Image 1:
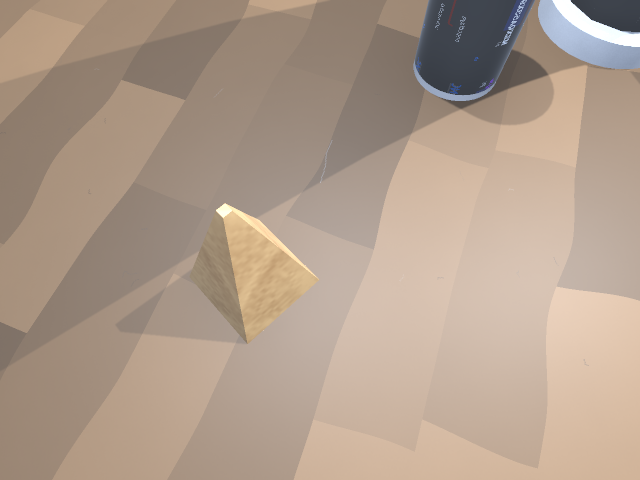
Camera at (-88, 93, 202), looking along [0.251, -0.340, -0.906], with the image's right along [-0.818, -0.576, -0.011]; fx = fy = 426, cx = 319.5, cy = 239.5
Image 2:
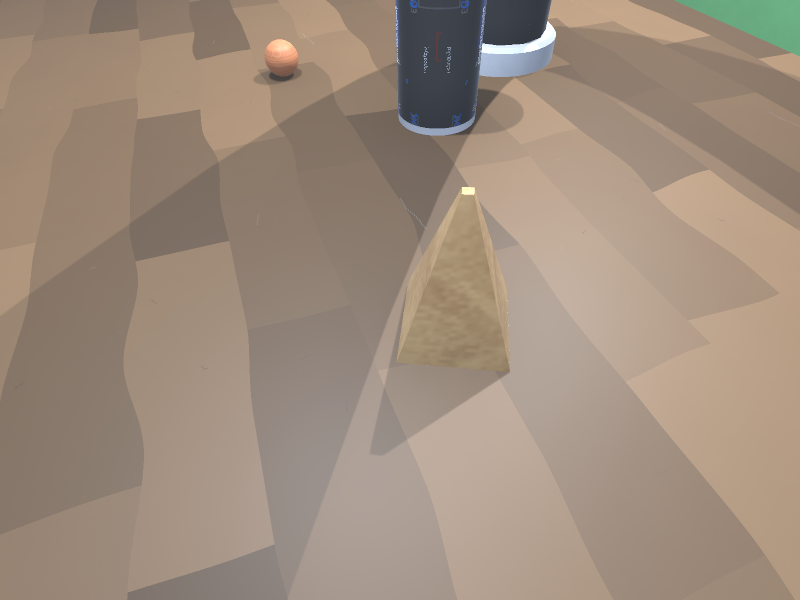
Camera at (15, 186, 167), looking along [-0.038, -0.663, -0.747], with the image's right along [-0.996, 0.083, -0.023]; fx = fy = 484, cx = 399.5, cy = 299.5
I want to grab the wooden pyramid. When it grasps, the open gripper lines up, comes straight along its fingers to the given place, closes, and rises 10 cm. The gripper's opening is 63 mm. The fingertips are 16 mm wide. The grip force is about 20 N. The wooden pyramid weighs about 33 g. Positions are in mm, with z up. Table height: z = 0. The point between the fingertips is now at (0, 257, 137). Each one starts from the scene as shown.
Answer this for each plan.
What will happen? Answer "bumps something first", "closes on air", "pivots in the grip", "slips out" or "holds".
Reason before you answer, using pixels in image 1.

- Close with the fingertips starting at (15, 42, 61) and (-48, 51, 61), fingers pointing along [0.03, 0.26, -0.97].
Open fingertips: (187, 159) and (301, 258)
Their height above the table: 61 mm
Way in: clear.
The fingers overlap it by 7 mm from their tips.
Width at the pads: 8 mm
Once gripped, the pads press on it about 20° from head-on.
Weight: about 33 g
Center of mass: (247, 264)
The pads can hold that.
Answer: holds

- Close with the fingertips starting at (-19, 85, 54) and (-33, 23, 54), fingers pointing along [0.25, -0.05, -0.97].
Open fingertips: (183, 296) and (312, 194)
Their height above the table: 54 mm
Way in: clear.
The fingers overlap it by 10 mm from their tips.
Width at the pads: 13 mm
Once gripped, the pads press on it about 20° from head-on.
Weight: about 33 g
Center of mass: (247, 264)
The pads can hold that.
Answer: holds

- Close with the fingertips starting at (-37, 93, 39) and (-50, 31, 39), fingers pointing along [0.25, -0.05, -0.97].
Open fingertips: (216, 350) and (336, 246)
Their height above the table: 39 mm
Way in: clear.
Between the pads: nothing. They close 10 mm to the side of it.
Answer: closes on air
